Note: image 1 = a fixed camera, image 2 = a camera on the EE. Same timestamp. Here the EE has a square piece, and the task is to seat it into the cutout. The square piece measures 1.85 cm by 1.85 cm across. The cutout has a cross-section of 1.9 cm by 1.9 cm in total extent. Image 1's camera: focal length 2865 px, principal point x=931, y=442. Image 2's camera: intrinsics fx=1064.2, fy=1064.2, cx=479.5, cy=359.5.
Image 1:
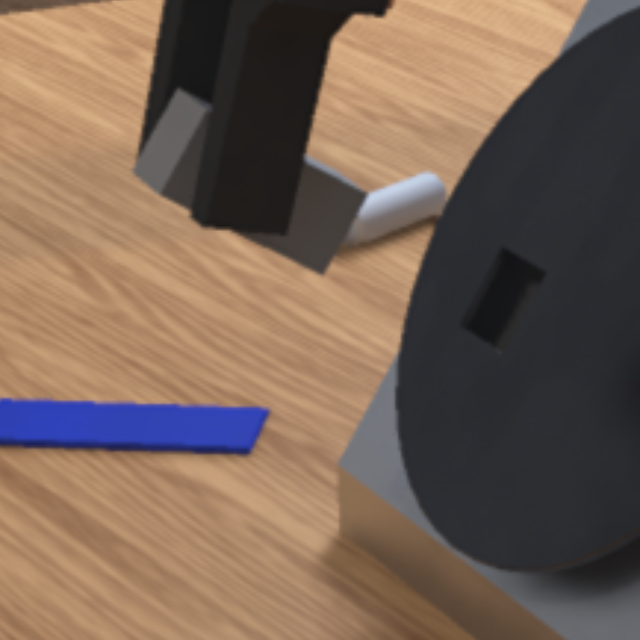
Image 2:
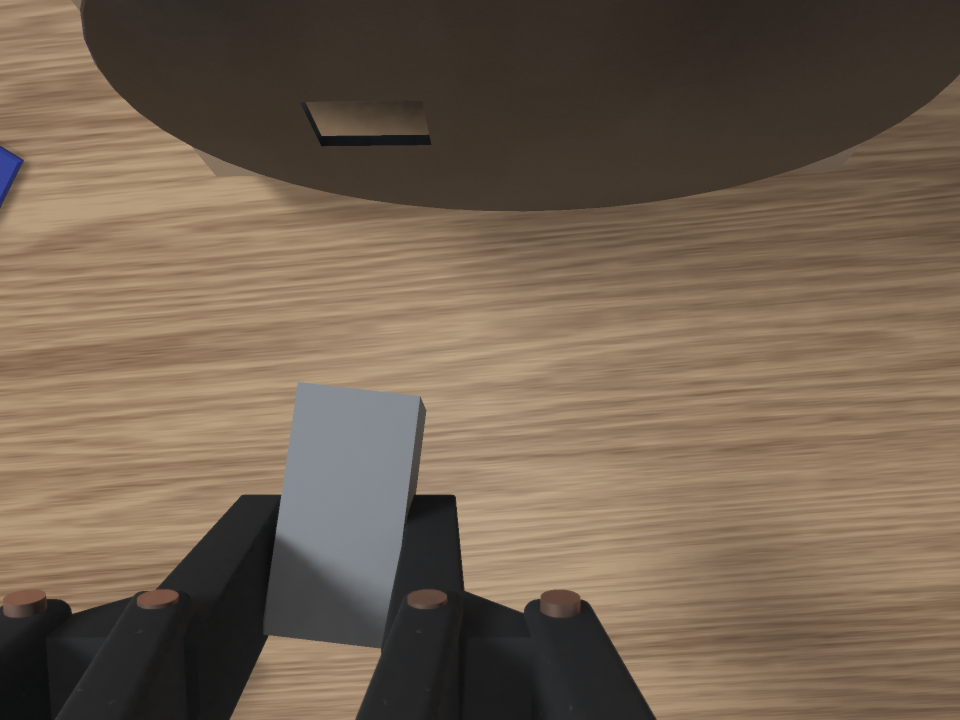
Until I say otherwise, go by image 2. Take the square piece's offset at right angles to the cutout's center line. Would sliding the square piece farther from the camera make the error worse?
Yes
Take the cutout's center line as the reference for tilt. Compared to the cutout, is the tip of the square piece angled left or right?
Right.
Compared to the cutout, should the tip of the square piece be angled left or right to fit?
Left.
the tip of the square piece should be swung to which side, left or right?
left
